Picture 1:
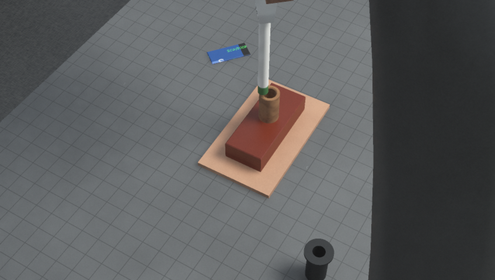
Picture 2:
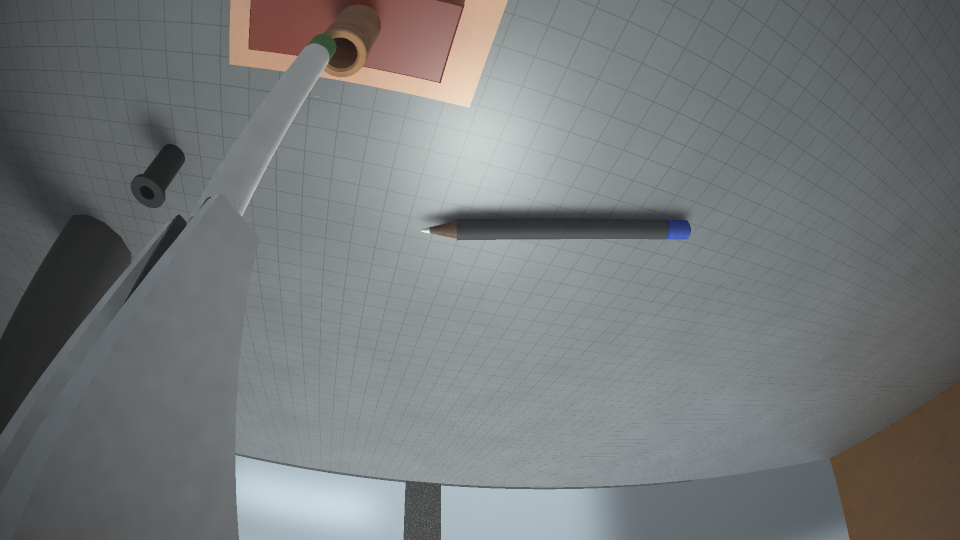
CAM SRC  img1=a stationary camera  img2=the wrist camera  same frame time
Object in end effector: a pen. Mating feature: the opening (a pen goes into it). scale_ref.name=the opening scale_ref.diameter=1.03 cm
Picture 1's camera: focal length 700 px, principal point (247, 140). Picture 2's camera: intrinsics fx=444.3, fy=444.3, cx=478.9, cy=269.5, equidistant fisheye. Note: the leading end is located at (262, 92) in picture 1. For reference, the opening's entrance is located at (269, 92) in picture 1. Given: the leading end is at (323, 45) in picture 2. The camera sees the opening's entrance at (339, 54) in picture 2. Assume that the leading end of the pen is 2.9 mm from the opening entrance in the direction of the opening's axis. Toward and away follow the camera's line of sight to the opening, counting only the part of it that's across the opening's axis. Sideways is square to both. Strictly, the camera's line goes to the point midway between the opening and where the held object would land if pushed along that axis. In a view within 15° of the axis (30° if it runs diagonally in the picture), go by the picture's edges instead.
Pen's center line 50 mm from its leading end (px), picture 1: (264, 43)
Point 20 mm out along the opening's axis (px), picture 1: (270, 74)
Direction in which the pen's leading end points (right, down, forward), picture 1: [0.00, 0.63, 0.78]
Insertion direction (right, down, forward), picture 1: [0.00, 0.63, 0.78]
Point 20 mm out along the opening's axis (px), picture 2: (321, 83)
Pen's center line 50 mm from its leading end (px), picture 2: (259, 140)
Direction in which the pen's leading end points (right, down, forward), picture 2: [-0.02, -0.76, 0.65]
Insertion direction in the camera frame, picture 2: [-0.02, -0.76, 0.65]
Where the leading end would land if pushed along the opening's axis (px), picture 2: (326, 41)
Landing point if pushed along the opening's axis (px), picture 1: (262, 94)
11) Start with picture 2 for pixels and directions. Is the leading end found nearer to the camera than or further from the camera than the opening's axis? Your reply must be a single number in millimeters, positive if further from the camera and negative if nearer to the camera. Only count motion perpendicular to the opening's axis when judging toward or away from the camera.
-1
